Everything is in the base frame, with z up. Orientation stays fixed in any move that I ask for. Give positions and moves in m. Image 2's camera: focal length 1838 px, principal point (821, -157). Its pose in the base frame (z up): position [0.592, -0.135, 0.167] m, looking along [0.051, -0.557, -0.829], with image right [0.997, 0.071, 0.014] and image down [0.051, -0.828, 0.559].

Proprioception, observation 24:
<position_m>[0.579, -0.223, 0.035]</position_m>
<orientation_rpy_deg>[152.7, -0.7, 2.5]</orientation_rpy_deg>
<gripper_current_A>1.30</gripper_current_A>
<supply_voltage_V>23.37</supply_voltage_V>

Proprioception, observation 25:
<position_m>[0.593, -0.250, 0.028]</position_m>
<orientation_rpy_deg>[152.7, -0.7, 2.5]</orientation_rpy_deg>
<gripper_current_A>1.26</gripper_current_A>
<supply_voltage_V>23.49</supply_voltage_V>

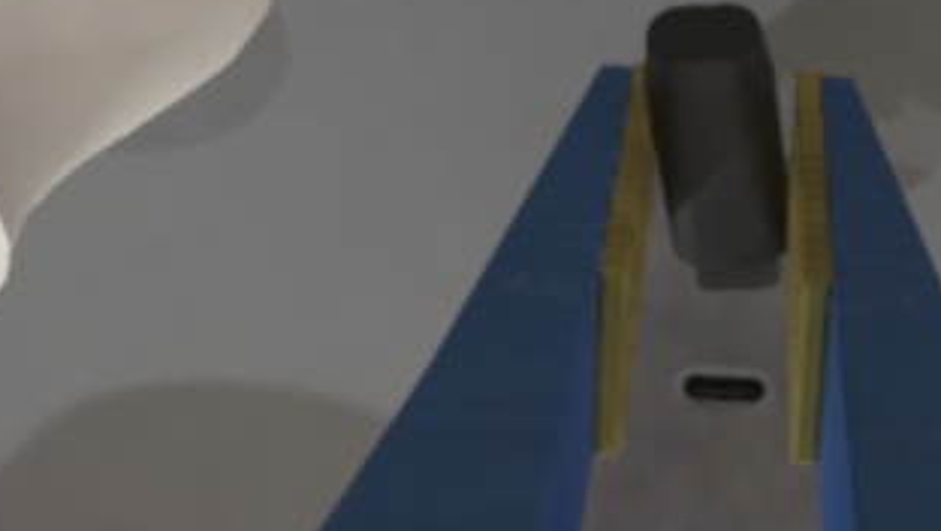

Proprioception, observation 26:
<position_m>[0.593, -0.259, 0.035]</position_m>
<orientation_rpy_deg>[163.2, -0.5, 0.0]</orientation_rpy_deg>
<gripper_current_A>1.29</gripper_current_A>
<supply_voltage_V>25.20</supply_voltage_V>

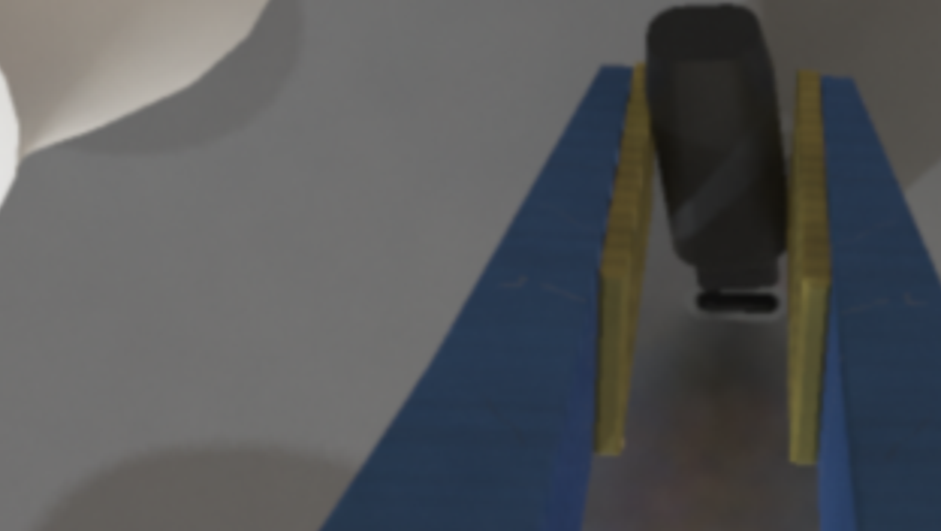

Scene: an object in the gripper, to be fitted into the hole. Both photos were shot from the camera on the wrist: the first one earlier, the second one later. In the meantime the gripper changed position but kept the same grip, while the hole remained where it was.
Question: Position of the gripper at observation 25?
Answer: [0.593, -0.250, 0.028]
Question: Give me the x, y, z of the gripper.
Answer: [0.593, -0.259, 0.035]
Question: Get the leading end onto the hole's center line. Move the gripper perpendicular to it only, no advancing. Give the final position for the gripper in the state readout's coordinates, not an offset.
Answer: [0.593, -0.259, 0.035]
